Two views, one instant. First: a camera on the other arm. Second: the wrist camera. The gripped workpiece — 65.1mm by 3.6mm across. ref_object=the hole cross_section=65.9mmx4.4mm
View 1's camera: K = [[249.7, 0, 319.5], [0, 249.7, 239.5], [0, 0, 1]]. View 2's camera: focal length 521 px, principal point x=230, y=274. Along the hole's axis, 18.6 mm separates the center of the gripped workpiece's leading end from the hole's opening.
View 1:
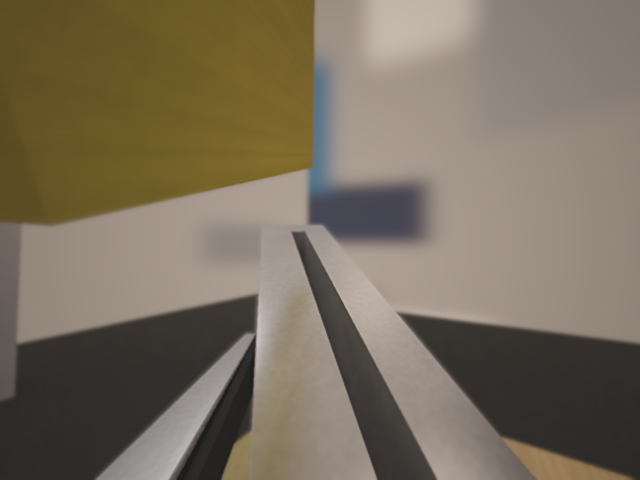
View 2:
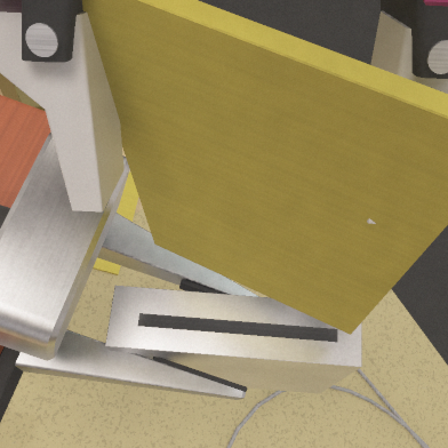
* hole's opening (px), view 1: x=319, y=279
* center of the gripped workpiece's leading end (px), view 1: x=265, y=176
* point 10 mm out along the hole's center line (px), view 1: x=321, y=228
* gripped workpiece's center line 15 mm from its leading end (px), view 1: x=260, y=74
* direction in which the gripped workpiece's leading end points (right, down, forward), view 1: [-0.02, 0.95, 0.32]
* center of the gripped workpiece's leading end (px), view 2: x=252, y=283
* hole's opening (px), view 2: x=237, y=327
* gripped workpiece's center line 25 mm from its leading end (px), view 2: x=255, y=250
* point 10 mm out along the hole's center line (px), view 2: x=238, y=320
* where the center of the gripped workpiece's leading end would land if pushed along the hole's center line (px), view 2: x=249, y=300
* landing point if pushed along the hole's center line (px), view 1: x=267, y=274
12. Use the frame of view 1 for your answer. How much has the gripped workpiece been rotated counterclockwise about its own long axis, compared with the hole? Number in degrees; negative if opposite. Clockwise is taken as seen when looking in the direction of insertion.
-22
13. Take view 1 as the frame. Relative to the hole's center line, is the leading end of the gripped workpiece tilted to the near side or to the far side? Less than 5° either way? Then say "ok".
ok
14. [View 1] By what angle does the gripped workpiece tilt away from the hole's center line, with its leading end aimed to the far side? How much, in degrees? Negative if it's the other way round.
1
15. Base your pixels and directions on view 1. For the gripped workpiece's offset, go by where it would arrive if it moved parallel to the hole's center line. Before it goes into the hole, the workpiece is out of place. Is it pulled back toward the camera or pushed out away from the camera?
Pushed out
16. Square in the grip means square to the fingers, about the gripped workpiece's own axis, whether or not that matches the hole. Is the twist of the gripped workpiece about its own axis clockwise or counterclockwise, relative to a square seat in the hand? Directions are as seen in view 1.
clockwise
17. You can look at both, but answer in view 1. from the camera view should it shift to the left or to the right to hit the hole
to the right
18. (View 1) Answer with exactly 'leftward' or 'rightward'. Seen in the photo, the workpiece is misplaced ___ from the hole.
leftward
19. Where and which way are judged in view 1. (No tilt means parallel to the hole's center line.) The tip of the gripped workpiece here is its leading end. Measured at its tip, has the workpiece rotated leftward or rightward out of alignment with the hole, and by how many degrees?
Rightward, 2°
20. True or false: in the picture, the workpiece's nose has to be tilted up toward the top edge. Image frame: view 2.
True
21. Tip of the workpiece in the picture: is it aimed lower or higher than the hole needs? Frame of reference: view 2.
lower
